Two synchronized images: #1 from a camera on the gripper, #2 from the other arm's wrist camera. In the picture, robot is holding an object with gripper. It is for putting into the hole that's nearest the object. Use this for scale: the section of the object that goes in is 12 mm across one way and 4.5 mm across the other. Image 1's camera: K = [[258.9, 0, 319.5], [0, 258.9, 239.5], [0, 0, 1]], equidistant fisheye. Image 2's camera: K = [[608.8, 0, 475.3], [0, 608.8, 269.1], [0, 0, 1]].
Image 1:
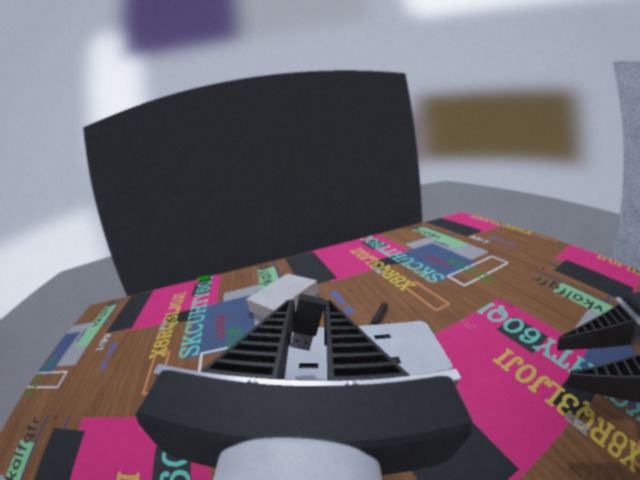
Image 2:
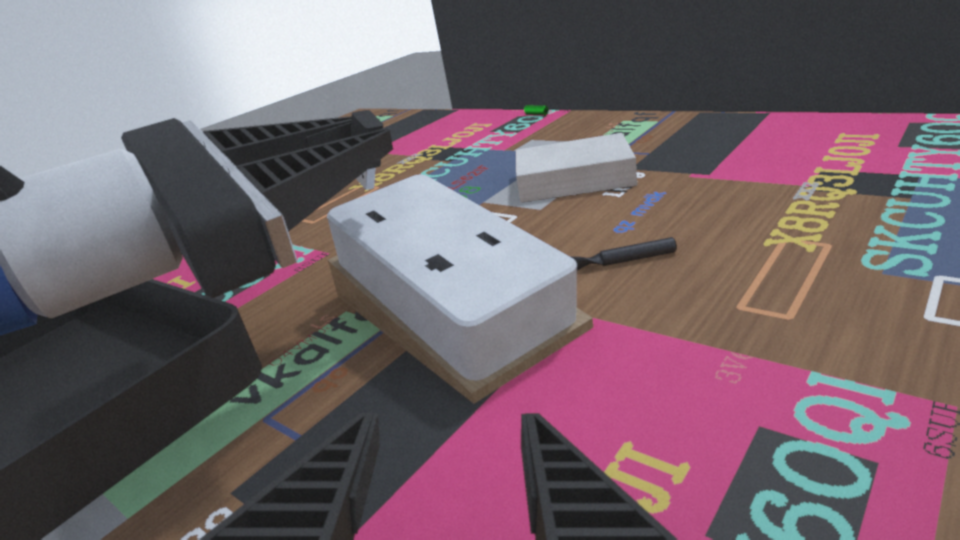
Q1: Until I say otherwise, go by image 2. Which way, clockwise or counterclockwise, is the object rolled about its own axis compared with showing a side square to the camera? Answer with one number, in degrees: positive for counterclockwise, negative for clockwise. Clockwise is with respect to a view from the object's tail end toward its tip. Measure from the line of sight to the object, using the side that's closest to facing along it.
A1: 29
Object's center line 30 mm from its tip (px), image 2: [367, 125]
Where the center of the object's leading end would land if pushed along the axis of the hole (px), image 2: [370, 213]
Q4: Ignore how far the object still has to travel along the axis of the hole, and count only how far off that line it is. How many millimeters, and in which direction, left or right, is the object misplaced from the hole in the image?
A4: 2 mm, left
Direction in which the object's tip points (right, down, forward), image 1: [-0.23, 0.96, 0.16]
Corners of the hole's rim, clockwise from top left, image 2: [364, 213], [373, 210], [386, 219], [377, 223]
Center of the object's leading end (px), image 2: [364, 182]
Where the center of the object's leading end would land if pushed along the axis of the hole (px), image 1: [301, 365]
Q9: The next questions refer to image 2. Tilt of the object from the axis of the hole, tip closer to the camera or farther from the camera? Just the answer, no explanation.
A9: Farther
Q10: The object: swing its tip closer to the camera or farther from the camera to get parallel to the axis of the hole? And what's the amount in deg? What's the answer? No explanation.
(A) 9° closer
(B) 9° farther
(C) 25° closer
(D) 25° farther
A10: A
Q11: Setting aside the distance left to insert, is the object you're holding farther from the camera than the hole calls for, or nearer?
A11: Farther
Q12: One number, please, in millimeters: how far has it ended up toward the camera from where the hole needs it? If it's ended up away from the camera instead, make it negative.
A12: -4 mm
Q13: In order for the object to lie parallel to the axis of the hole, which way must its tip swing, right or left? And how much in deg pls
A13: Right, 13°
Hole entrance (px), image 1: [308, 365]
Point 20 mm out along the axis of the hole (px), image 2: [367, 179]
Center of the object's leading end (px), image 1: [299, 347]
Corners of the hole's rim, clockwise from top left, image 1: [298, 363], [318, 362], [318, 368], [298, 368]
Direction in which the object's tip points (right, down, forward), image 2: [-0.17, 0.74, 0.65]
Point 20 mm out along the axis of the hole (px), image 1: [307, 343]
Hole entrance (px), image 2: [375, 216]
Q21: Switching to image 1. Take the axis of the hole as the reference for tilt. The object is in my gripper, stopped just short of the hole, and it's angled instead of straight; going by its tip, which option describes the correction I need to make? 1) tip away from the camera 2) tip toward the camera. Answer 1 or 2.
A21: 1
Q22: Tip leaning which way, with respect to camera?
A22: Toward the camera.
